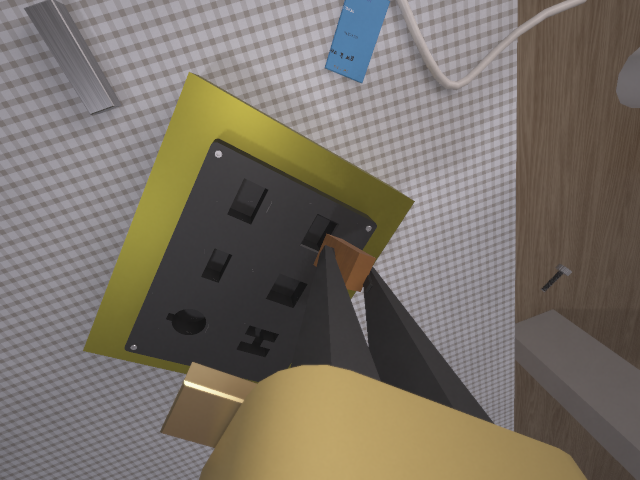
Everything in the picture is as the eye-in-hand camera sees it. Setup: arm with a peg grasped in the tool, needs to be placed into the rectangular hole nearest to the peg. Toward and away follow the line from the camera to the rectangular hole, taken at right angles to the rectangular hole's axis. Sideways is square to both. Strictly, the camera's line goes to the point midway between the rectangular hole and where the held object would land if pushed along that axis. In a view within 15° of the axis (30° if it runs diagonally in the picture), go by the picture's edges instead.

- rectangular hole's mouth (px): (319, 234)
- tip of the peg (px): (327, 251)
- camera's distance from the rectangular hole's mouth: 21.8 cm
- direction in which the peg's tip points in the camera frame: [-0.51, -0.34, 0.79]
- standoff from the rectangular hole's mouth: 26 mm
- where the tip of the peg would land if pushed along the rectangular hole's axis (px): (319, 234)
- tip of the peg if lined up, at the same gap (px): (328, 251)
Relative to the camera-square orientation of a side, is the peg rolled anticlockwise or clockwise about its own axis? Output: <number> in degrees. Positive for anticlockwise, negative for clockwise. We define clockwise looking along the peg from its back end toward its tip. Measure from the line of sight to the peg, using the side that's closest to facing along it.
13
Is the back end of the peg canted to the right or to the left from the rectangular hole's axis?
right
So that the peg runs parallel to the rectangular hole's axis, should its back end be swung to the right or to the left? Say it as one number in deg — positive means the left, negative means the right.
18
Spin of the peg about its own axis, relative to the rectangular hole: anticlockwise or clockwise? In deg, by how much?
anticlockwise, 2°
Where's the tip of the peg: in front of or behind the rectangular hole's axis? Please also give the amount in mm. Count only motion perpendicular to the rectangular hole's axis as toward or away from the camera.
0 mm
